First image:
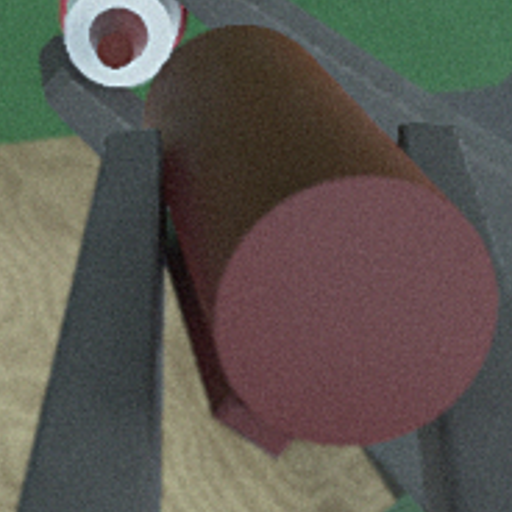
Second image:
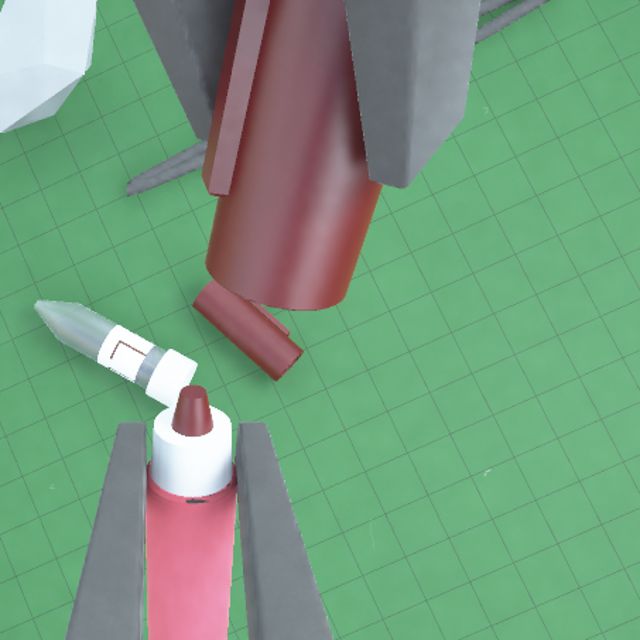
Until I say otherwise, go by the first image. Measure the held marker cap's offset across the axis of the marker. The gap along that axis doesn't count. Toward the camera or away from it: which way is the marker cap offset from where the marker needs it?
Toward

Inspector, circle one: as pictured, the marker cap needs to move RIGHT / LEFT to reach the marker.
Left

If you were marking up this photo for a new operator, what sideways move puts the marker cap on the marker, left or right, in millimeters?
Left, 13.8 mm

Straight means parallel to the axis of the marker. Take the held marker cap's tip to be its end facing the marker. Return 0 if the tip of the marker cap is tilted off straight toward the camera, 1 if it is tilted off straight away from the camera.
1

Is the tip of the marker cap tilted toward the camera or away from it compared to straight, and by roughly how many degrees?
Away from the camera, 6°

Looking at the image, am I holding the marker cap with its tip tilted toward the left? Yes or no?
Yes

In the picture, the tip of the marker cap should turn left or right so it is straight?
right
